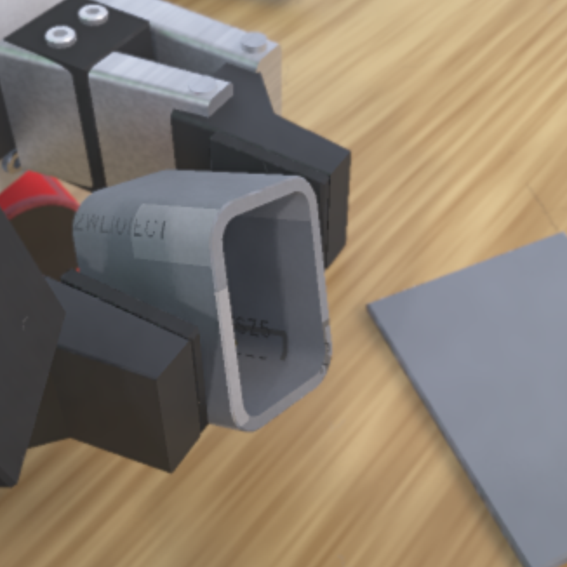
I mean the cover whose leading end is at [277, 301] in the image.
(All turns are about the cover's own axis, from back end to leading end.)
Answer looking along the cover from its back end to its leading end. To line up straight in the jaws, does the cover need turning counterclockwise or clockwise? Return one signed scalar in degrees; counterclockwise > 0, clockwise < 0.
-22
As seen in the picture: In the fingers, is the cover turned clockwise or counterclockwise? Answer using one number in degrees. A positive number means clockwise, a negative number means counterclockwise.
22
